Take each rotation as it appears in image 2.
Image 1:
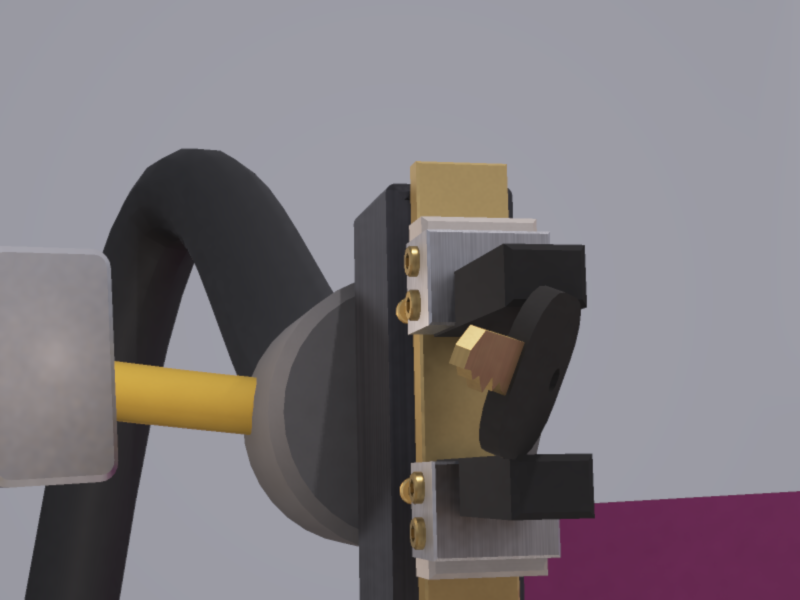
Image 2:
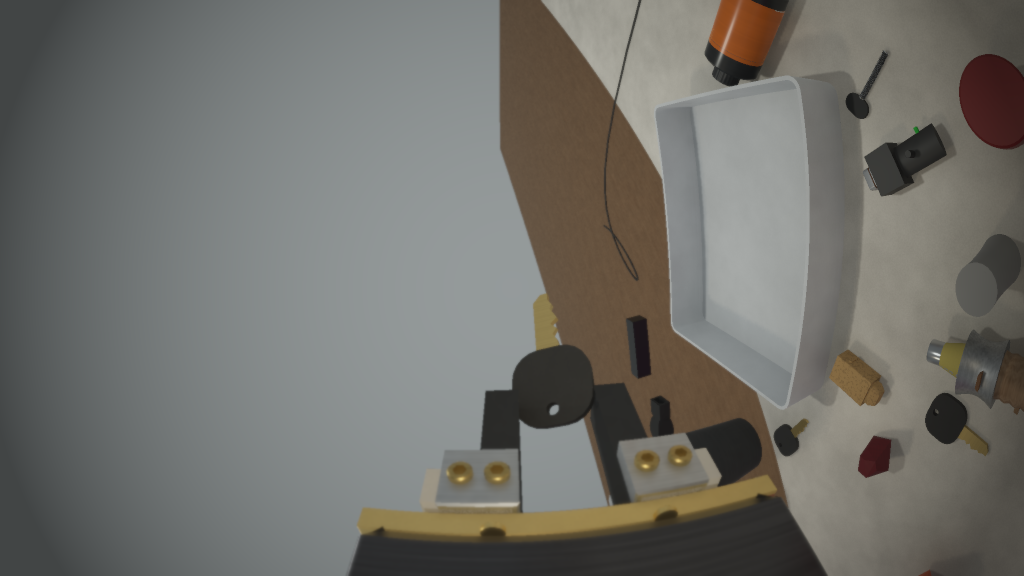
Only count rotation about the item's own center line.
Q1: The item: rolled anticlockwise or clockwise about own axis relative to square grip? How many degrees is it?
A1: anticlockwise, 22°
